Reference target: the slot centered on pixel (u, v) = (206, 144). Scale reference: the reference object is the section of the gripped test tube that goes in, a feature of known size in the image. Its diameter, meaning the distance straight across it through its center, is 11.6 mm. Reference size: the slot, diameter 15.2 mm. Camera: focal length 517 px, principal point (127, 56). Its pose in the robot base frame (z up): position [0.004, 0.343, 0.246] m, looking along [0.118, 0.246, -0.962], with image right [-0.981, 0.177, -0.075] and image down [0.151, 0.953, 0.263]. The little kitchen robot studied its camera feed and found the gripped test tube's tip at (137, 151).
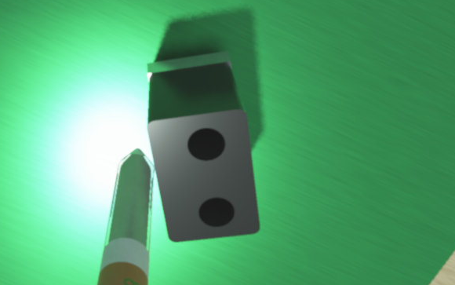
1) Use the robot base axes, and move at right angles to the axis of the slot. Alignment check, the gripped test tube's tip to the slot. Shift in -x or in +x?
-x
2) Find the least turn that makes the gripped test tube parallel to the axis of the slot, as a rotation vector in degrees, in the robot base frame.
[1, -1, 0]
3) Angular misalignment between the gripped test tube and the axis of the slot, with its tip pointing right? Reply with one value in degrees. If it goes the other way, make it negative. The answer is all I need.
1.4
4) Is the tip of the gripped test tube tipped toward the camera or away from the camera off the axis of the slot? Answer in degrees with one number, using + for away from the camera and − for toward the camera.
-0.9
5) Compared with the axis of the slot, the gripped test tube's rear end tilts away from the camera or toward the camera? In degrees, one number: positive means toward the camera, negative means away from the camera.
-0.9
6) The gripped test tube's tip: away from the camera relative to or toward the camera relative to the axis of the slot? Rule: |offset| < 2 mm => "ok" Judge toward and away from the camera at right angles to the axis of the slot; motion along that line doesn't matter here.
toward
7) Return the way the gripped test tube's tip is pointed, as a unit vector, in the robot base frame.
[-0.03, -0.12, -0.99]
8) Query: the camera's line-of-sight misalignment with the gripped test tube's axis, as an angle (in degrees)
32.8 degrees
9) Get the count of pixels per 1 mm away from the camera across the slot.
2.2
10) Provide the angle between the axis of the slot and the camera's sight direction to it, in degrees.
31.2 degrees
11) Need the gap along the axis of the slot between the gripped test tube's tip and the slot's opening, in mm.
36 mm
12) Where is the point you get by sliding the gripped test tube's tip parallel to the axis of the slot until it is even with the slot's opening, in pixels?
(141, 103)
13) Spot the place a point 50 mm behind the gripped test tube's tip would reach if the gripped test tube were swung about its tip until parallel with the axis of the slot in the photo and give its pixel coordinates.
(129, 263)
